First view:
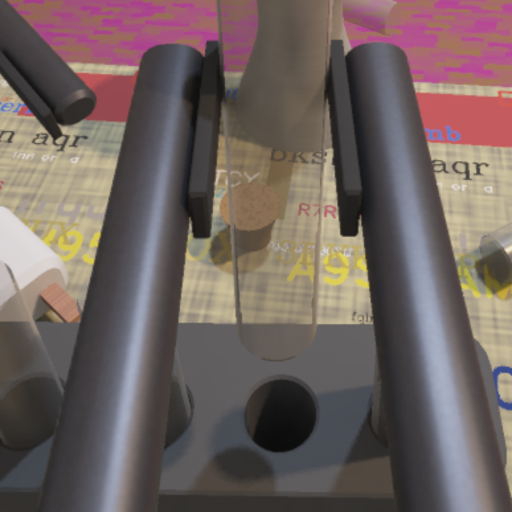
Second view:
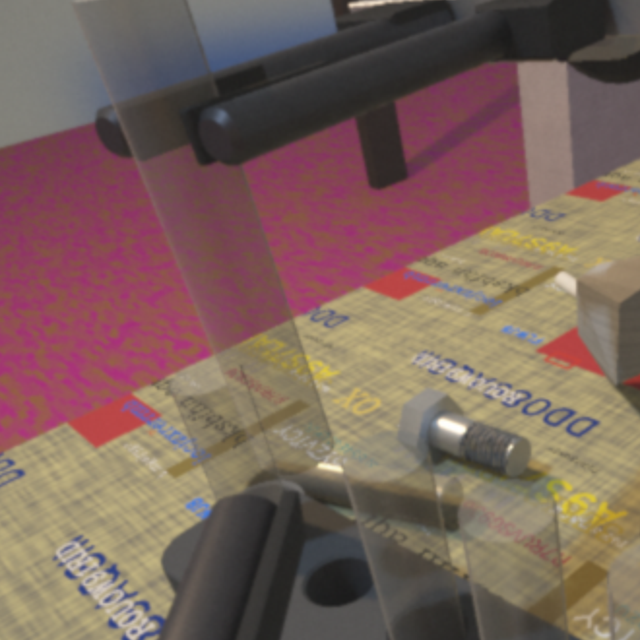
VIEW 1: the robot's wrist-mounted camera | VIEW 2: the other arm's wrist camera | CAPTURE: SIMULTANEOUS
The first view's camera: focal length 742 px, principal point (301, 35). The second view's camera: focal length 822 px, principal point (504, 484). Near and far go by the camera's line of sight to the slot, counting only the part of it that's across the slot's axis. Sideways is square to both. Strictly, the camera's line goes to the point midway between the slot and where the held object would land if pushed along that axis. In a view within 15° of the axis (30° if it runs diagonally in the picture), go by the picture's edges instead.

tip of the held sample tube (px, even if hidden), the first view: (276, 326)
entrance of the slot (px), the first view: (280, 412)
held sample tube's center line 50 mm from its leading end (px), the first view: (275, 171)
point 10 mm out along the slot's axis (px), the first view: (278, 393)
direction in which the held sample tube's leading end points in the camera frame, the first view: [-0.02, 0.81, 0.59]
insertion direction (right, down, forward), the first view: [0.03, 0.79, 0.61]
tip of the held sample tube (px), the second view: (297, 454)
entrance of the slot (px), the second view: (340, 579)
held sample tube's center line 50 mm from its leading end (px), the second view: (222, 250)
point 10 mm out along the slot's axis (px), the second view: (331, 551)
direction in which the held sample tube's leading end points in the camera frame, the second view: [0.15, 0.79, 0.59]
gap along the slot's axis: 40.0 mm
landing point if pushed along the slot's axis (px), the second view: (337, 577)
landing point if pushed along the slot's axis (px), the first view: (283, 412)

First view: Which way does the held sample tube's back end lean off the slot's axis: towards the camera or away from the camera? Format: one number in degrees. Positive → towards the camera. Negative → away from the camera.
-0.7

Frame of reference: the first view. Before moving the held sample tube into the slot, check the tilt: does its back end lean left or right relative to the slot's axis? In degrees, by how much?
right, 2.5°

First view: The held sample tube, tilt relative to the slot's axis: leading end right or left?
left

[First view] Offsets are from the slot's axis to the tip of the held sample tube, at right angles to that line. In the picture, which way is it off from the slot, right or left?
right

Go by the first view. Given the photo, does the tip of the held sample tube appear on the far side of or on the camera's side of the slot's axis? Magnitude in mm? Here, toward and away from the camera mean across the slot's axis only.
camera's side, 0.1 mm

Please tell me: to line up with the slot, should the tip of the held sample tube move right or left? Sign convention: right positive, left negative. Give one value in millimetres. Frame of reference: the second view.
0.5

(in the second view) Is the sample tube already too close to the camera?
No

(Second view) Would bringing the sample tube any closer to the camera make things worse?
No
